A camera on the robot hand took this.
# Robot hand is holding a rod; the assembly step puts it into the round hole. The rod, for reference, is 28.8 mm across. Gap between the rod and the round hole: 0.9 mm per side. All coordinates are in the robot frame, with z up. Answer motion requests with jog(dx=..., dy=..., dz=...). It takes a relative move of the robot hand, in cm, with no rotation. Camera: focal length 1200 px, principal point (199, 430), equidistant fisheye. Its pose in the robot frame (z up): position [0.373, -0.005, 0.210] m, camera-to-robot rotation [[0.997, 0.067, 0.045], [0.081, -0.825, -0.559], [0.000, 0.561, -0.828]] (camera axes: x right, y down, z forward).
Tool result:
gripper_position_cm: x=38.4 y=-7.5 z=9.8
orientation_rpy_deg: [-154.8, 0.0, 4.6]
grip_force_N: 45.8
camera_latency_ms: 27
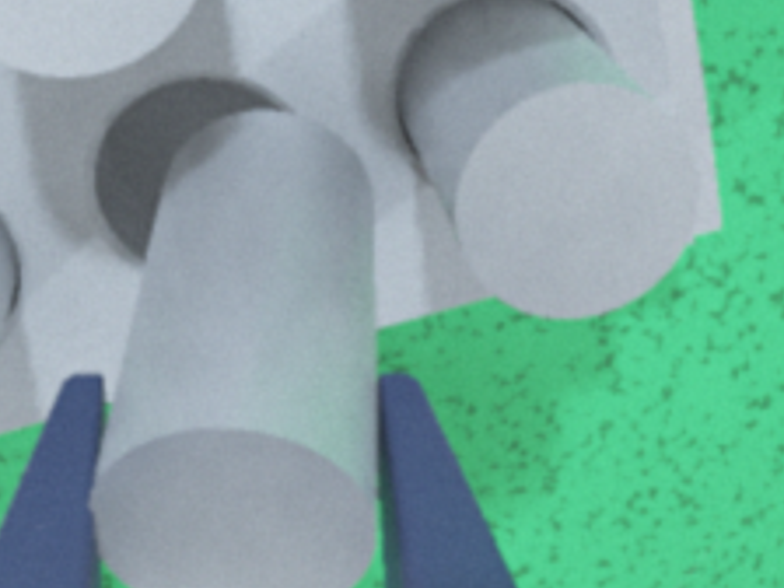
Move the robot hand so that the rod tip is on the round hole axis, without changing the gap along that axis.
jog(dx=-0.9, dy=0.0, dz=0.0)

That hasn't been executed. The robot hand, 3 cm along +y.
jog(dx=0.0, dy=3.0, dz=0.0)
